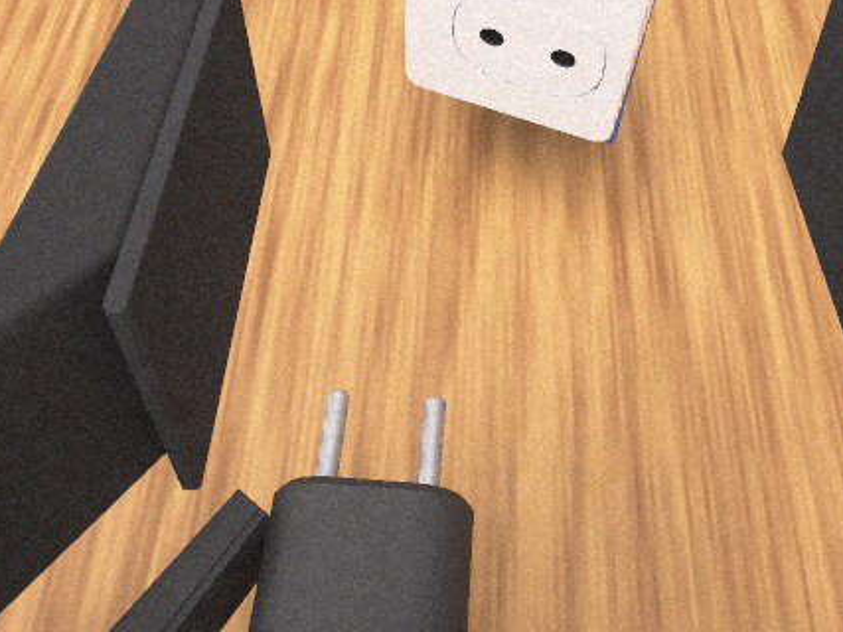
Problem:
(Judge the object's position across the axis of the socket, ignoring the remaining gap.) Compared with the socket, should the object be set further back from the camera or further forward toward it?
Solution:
Further forward
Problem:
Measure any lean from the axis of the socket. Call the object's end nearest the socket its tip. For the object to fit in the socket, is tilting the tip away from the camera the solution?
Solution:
No
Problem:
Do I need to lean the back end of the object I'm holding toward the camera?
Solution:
No.
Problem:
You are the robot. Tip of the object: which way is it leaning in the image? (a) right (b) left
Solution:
b
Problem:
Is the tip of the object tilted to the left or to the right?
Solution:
The tip is tilted to the left.
